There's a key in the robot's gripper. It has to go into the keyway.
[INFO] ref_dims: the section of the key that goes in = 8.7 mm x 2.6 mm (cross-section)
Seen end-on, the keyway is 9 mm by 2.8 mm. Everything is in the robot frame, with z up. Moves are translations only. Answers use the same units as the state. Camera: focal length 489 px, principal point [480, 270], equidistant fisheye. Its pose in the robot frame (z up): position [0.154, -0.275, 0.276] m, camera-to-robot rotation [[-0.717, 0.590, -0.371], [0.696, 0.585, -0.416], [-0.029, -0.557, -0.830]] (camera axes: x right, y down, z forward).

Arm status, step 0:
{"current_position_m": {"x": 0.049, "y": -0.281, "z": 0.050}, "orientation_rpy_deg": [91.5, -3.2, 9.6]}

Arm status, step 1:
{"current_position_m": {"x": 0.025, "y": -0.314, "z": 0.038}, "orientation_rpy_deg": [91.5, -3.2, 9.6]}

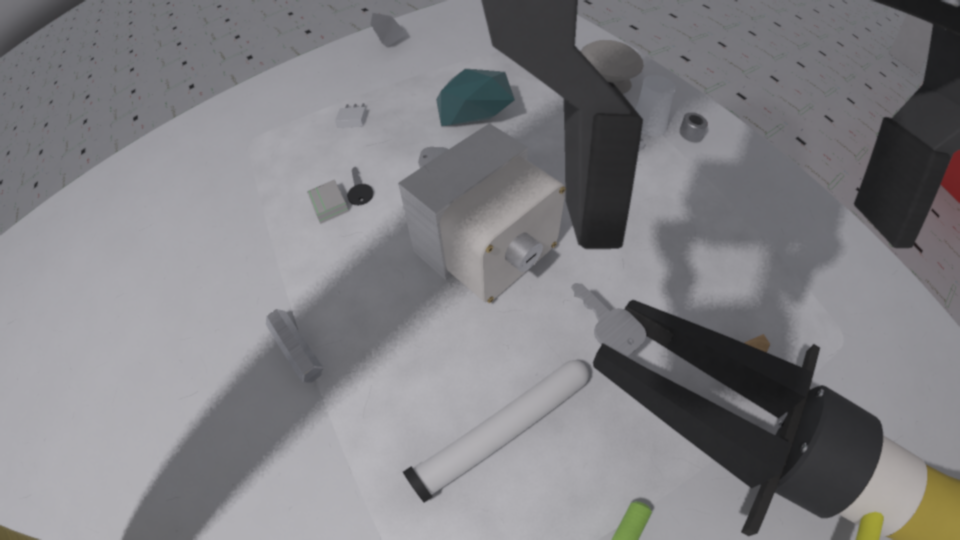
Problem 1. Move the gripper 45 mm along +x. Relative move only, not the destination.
{"x": 0.045, "y": 0.000, "z": 0.000}
